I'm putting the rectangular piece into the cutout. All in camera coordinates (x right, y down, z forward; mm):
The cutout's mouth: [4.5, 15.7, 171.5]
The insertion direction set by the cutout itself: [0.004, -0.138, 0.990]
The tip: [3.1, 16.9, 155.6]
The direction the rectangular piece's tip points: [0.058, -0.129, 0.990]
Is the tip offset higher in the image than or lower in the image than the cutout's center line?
higher
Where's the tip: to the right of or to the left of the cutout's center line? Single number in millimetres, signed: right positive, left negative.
-1.3
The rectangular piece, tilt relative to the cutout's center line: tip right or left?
right
